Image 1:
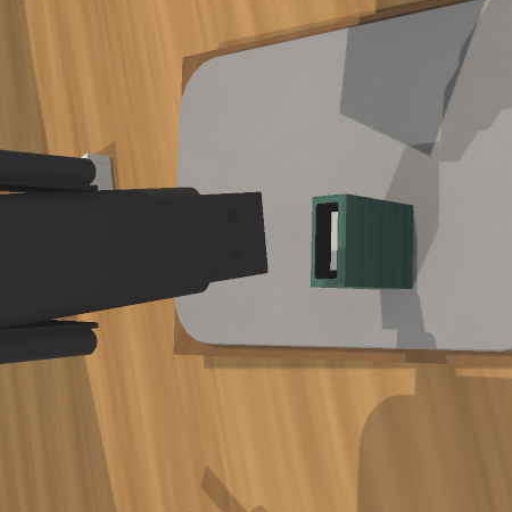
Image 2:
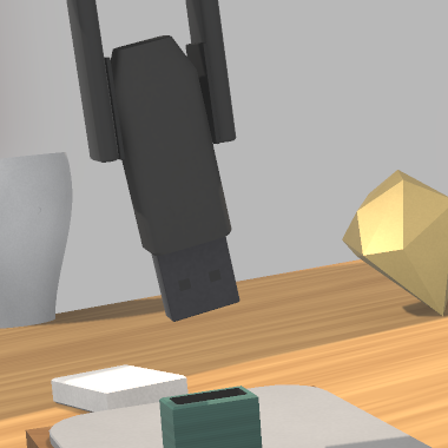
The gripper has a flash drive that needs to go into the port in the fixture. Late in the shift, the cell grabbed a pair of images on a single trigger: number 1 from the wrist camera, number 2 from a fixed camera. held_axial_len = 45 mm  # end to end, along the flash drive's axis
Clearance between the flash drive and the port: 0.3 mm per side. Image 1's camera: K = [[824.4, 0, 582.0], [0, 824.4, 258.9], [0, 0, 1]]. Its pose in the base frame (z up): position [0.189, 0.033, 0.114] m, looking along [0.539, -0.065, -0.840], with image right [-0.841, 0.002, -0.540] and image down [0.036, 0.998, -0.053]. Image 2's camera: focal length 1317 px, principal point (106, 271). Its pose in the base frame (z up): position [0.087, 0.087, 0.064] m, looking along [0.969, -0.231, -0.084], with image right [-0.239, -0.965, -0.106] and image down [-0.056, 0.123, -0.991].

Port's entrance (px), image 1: (326, 240)
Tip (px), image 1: (254, 232)
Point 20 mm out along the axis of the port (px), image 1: (222, 230)
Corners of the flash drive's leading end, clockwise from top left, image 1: (239, 192), (262, 191), (269, 273), (246, 272)
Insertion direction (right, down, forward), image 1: [0.47, 0.06, 0.88]
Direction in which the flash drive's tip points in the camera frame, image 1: [0.41, -0.11, 0.91]
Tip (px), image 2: (203, 309)
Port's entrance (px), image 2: (208, 396)
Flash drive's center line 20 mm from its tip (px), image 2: (176, 195)
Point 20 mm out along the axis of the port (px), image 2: (199, 280)
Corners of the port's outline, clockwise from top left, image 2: (168, 398), (238, 387), (248, 394), (177, 405)
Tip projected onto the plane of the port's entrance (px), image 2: (209, 397)
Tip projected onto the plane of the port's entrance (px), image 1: (330, 240)
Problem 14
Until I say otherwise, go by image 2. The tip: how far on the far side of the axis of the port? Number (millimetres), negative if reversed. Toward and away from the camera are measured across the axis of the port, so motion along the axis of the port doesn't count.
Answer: -0.9
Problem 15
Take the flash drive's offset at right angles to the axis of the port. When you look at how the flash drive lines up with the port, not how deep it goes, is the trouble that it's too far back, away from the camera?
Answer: No
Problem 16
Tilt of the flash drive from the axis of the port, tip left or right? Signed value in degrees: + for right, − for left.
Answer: 8
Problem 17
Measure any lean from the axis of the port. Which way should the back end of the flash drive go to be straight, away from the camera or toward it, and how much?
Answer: Away from the camera, 7 degrees.
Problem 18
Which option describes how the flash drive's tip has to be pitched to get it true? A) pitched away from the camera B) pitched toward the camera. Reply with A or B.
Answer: B
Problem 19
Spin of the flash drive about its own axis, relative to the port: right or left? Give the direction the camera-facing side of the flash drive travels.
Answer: Left
